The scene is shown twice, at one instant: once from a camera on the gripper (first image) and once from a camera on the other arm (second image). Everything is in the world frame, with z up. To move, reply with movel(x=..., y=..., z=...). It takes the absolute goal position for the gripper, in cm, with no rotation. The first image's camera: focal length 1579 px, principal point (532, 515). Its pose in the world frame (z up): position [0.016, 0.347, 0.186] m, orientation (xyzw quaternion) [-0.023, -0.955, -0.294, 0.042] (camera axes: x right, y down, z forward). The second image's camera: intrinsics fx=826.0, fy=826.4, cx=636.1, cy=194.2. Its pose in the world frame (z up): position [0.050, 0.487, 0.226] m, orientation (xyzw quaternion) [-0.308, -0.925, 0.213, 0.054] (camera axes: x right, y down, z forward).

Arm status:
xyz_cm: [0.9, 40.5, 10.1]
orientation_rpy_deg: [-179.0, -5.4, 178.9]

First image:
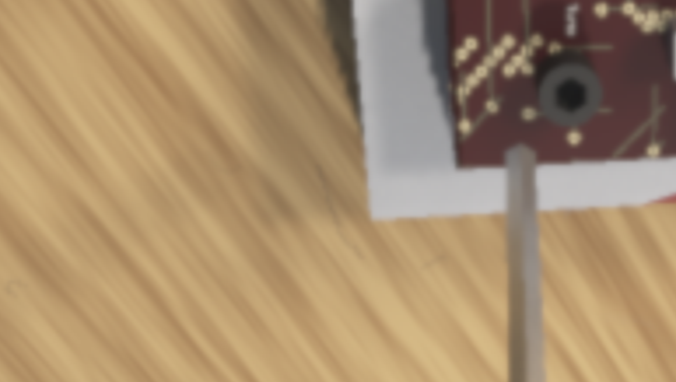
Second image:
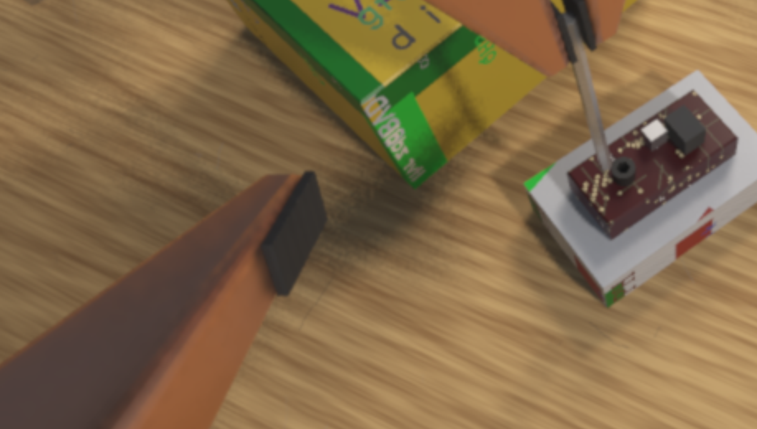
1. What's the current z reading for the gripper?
10.1
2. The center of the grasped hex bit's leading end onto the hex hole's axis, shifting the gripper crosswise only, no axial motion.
movel(x=0.3, y=40.3, z=10.1)
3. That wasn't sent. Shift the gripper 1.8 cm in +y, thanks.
movel(x=0.9, y=42.3, z=10.1)
